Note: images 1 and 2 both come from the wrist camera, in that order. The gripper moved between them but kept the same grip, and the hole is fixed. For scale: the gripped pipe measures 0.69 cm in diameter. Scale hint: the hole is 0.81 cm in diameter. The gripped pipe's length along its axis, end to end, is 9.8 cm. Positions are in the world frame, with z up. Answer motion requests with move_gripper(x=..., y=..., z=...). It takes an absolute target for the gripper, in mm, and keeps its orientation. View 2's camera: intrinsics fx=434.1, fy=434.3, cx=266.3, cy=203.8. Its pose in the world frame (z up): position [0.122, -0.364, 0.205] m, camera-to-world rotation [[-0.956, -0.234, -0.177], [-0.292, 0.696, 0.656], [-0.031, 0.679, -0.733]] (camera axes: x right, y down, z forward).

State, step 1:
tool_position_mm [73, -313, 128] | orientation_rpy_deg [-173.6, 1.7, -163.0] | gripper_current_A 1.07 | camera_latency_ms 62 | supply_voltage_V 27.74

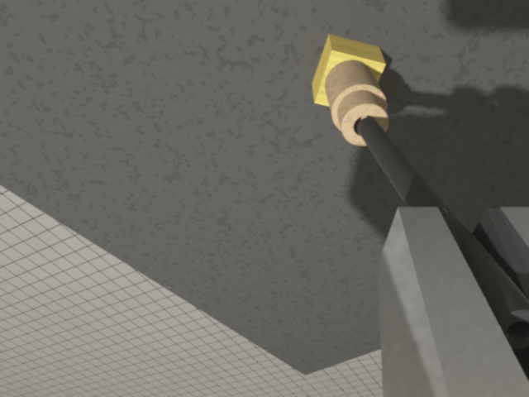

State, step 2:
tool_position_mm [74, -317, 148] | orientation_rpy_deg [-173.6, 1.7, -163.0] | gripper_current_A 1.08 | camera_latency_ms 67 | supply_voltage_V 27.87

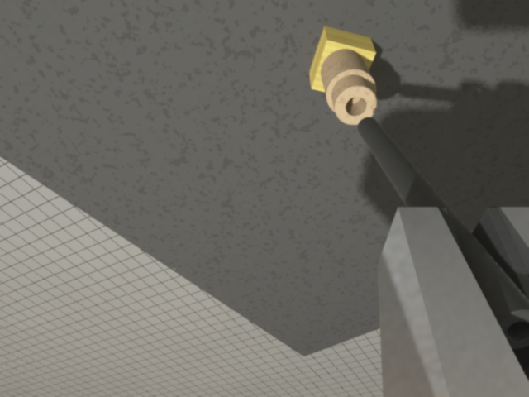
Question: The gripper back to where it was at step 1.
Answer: move_gripper(x=73, y=-313, z=128)
